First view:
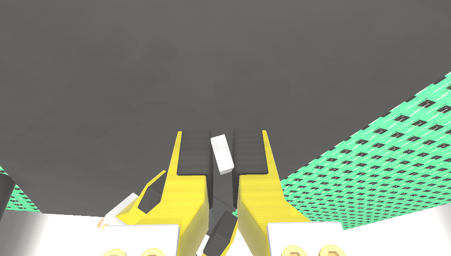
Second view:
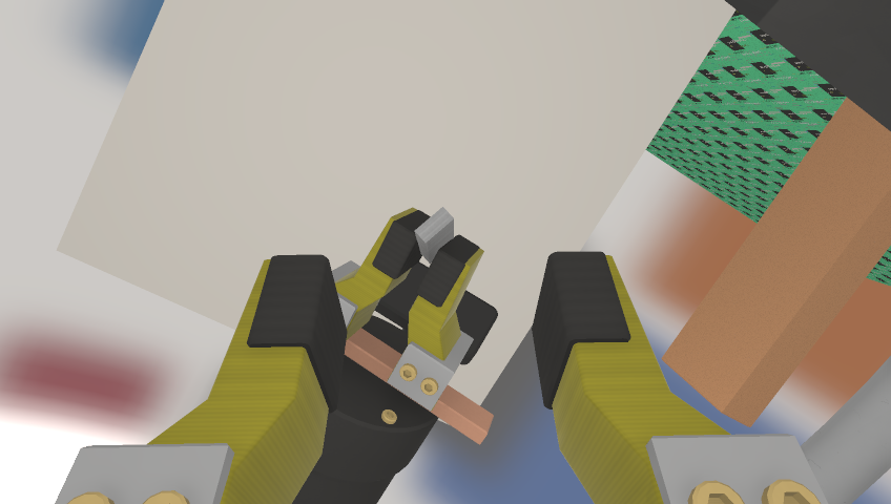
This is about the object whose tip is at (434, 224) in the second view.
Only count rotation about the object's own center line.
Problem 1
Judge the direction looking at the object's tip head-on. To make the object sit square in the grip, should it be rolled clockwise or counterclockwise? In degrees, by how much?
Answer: 16 degrees counterclockwise
